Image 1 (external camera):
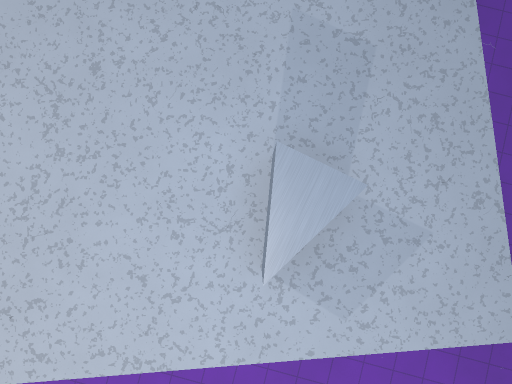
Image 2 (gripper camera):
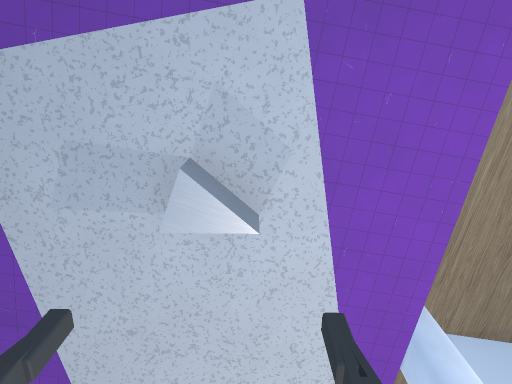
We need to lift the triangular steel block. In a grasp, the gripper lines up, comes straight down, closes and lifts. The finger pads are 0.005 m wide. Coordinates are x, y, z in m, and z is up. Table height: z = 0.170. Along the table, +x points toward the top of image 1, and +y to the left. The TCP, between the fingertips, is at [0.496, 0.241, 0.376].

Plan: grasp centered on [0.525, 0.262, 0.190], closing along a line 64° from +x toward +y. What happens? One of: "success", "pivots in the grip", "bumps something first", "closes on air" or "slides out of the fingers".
success
